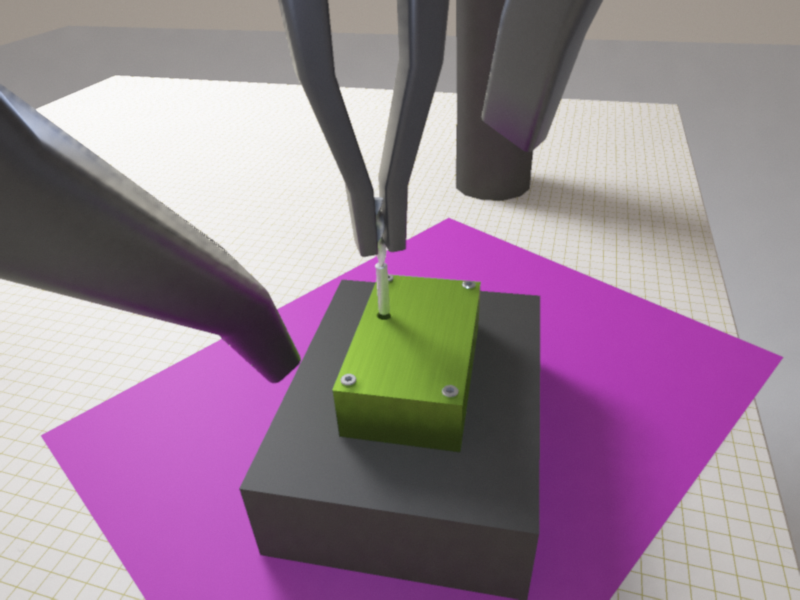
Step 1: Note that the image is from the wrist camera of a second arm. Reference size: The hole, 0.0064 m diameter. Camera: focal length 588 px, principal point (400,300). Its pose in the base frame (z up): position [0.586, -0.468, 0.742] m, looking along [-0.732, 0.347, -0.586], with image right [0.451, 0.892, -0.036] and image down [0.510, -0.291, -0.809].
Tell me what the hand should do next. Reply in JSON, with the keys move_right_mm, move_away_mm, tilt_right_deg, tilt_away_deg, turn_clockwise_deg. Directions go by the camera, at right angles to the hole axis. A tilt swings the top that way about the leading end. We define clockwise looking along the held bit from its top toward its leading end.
{"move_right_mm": -0.1, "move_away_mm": -0.2, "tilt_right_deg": 0, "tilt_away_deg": 0, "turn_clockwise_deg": 0}
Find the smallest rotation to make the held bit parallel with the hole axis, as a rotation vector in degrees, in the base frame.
[0, 0, 0]
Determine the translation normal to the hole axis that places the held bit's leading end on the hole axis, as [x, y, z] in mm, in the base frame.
[0.1, -0.2, 0.0]
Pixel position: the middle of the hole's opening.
(384,315)
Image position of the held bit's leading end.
(384,311)
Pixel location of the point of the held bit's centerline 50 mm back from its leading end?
(378,218)
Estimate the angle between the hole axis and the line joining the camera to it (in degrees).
53°
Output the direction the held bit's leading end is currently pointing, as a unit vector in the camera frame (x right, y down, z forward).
[0.04, 0.81, 0.59]
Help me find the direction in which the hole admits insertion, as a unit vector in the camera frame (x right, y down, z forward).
[0.04, 0.81, 0.59]
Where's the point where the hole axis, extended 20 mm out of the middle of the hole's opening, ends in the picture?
(382,280)
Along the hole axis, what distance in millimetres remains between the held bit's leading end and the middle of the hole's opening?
1.8 mm
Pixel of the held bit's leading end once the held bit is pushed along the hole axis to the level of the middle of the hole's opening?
(384,314)
